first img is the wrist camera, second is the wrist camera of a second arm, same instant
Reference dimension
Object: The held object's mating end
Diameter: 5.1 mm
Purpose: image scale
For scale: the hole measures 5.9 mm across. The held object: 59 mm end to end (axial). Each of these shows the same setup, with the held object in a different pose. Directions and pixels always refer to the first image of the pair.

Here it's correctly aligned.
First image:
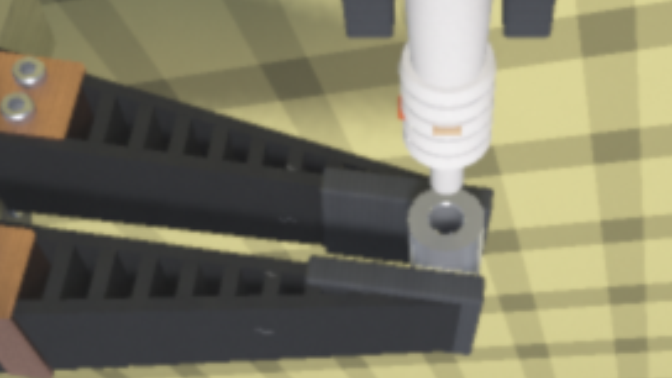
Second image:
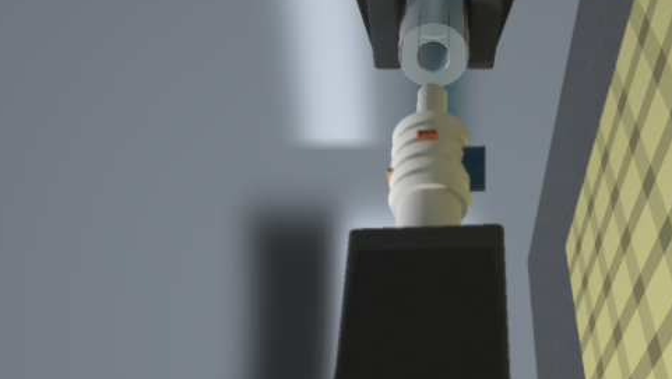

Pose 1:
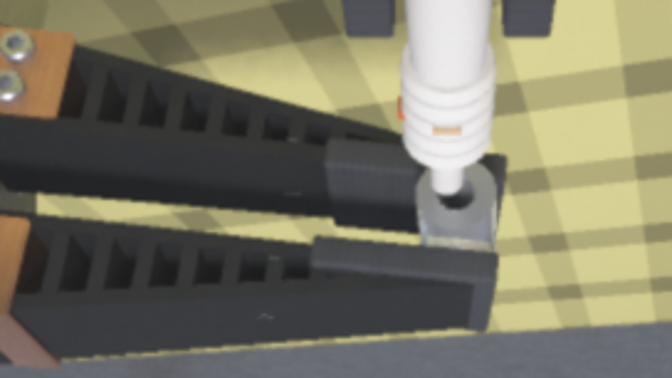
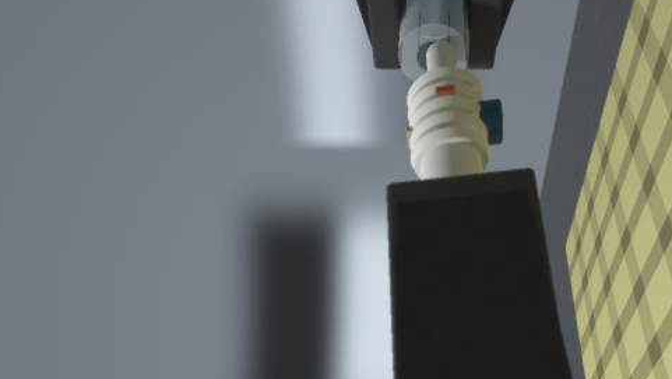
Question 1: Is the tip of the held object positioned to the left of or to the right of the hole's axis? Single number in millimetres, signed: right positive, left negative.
-1.4
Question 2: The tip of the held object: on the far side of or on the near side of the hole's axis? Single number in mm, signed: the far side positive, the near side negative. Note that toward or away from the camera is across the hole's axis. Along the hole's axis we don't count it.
1.5
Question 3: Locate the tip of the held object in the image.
[446, 181]
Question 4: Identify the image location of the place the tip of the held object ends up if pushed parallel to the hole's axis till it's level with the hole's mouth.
[446, 185]
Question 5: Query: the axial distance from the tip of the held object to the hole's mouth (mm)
1.0

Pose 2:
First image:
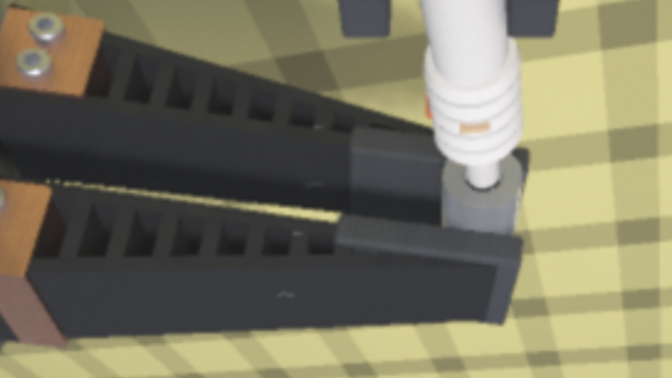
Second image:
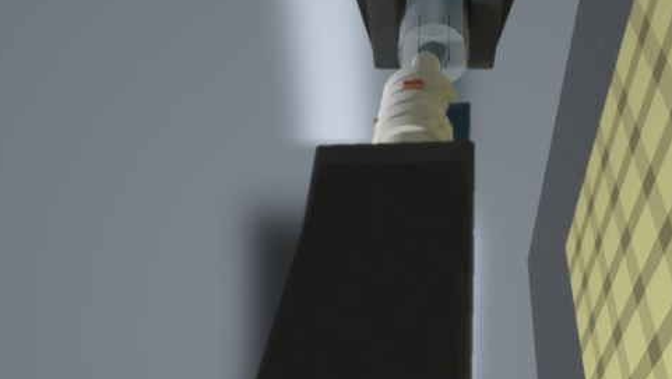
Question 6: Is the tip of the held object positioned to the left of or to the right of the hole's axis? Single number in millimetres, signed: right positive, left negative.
0.1
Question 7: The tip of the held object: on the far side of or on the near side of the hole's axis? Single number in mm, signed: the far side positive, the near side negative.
-1.3
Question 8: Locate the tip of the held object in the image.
[483, 174]
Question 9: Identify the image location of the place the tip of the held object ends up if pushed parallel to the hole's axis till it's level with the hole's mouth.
[482, 181]
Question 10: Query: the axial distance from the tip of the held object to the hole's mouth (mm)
1.7

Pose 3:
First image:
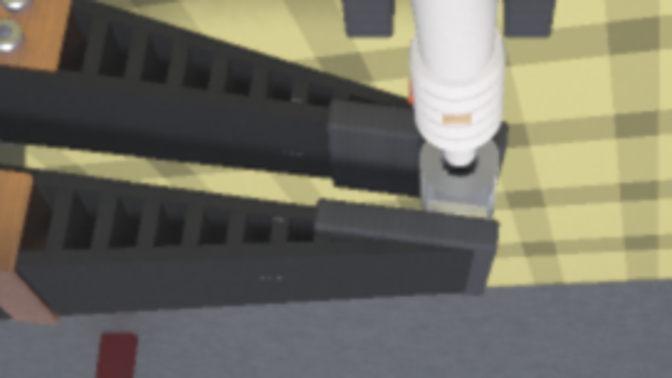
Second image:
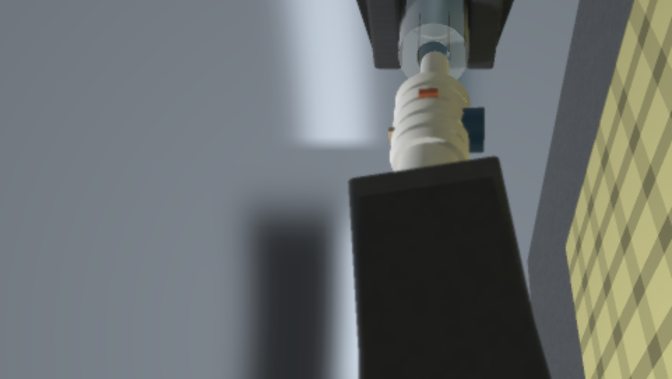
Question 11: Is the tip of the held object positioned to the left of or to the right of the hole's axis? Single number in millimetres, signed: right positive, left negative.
0.0
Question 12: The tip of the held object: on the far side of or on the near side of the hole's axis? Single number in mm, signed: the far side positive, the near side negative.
0.3
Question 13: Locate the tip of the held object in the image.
[459, 151]
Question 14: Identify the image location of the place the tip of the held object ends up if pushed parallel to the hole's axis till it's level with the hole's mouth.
[459, 158]
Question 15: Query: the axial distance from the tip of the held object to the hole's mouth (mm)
1.8

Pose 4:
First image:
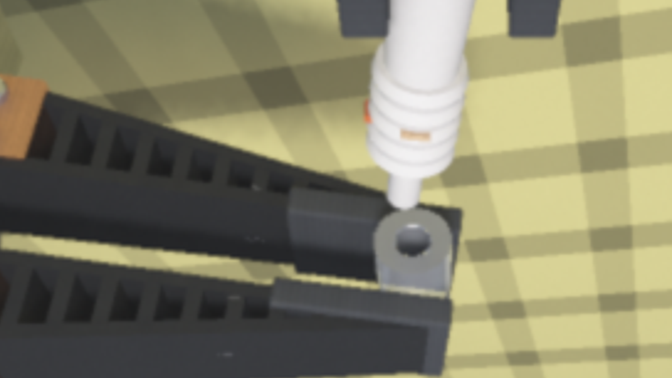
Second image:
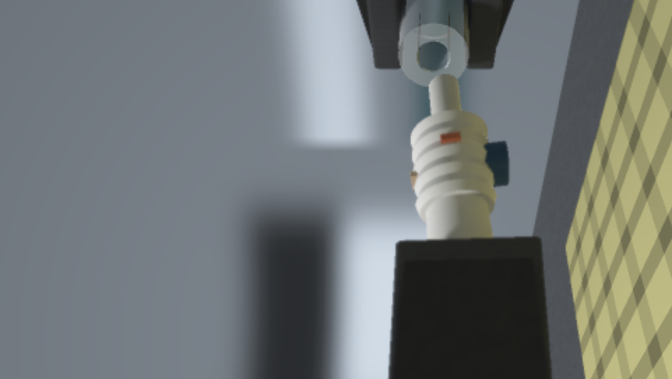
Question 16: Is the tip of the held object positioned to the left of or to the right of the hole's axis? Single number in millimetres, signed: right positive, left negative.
-1.1
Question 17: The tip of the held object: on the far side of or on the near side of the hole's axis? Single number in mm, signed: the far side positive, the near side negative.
2.1
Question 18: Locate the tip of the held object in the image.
[403, 196]
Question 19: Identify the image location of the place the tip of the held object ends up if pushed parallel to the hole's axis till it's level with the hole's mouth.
[405, 230]
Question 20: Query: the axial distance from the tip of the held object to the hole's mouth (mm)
8.6

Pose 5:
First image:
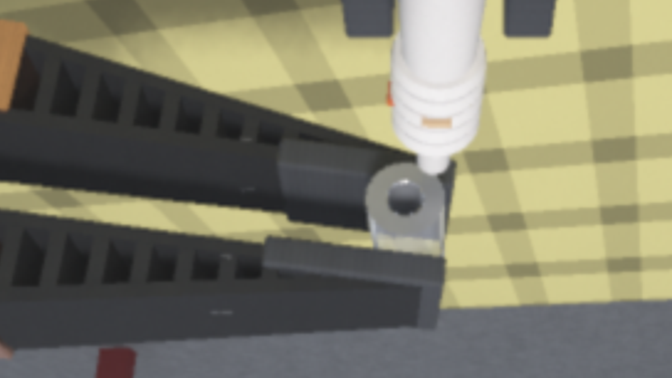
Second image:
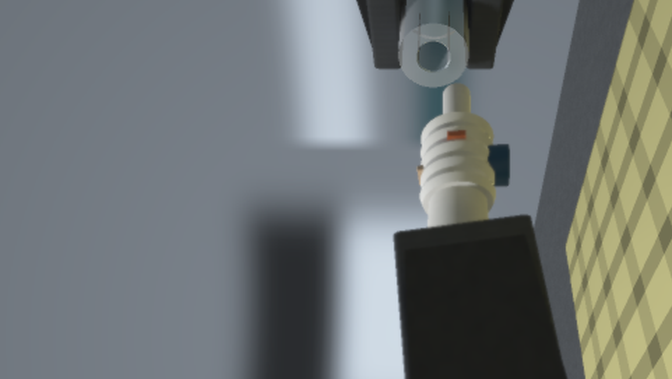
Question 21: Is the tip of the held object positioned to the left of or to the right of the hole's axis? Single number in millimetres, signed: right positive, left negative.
4.7
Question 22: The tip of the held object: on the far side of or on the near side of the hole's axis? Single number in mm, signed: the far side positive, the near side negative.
3.8
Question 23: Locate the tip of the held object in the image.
[433, 160]
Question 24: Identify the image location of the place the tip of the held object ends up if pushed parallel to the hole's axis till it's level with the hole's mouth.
[433, 175]
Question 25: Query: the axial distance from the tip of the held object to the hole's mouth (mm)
4.3
